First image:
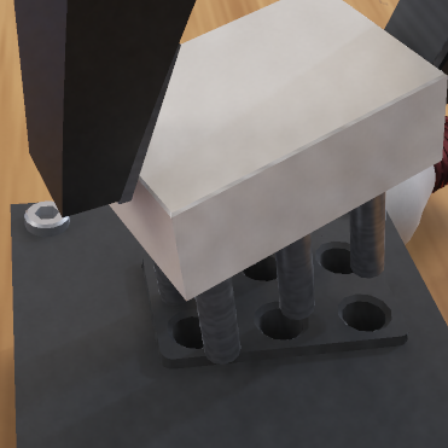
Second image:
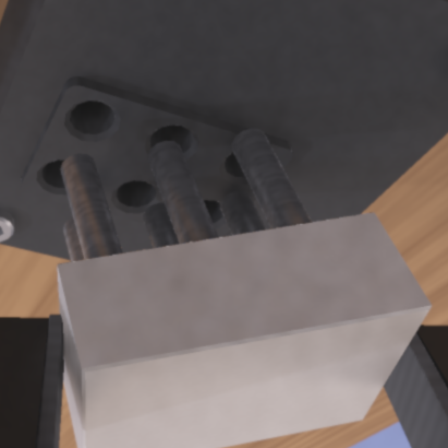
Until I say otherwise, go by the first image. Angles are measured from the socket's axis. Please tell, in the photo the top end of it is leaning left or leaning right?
left
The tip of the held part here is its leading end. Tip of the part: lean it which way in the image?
Left
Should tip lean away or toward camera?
toward
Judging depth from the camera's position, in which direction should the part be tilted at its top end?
Away from the camera's position
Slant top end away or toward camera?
away
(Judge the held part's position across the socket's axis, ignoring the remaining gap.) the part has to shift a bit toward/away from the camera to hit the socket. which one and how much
away, 1 mm
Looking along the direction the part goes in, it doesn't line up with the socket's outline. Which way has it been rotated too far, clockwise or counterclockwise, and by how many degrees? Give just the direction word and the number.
counterclockwise 21
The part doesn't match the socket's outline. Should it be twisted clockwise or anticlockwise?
clockwise
